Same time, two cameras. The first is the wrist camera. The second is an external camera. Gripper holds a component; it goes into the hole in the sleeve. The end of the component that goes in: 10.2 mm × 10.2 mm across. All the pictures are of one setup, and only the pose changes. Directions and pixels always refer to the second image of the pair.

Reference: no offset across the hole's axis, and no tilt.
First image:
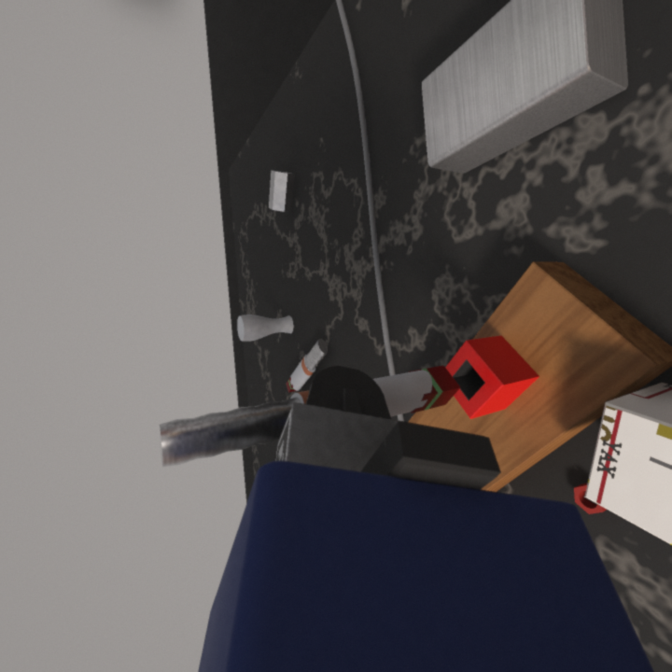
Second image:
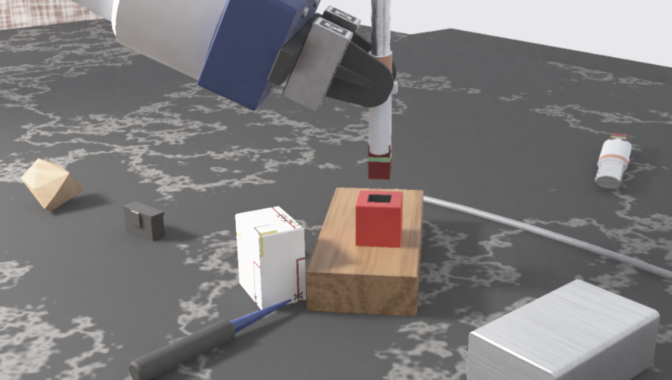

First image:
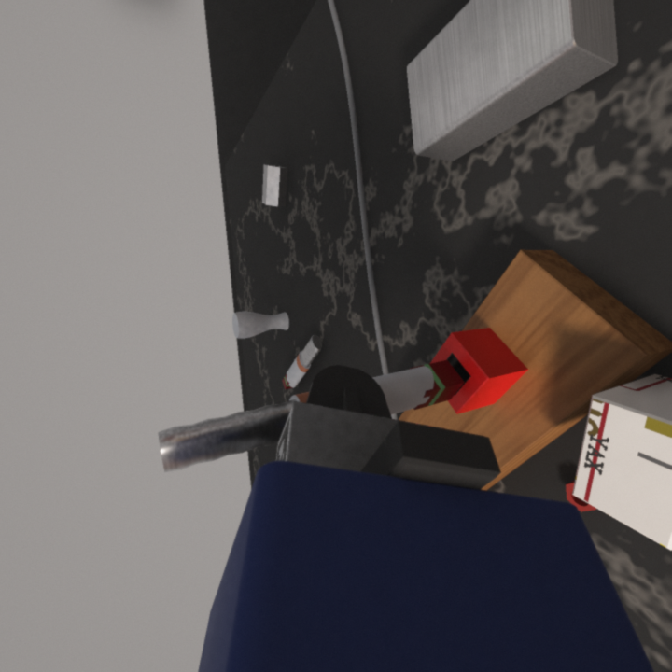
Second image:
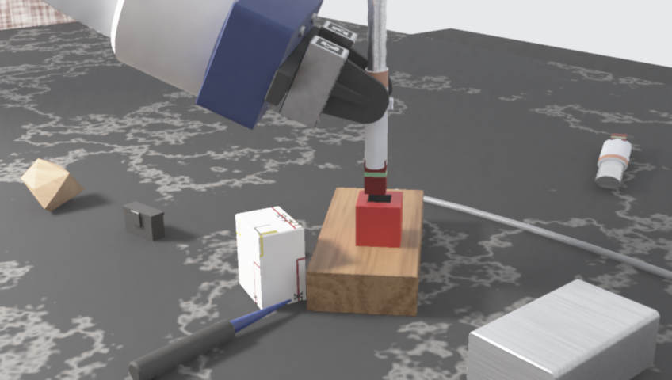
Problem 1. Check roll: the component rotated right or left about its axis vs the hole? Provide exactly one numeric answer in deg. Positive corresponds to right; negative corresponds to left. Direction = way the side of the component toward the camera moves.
0
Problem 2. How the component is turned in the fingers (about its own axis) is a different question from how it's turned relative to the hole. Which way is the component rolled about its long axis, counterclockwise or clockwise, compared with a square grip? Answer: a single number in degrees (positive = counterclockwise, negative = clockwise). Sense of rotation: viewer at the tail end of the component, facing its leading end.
0
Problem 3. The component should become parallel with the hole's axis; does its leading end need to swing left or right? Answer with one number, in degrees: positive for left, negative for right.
0
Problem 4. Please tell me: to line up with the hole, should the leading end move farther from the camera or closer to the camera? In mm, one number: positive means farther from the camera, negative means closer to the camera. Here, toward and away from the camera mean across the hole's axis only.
0
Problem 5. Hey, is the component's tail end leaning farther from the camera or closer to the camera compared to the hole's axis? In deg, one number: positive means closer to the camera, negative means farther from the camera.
-3
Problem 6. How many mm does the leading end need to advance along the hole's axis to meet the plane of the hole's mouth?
3 mm
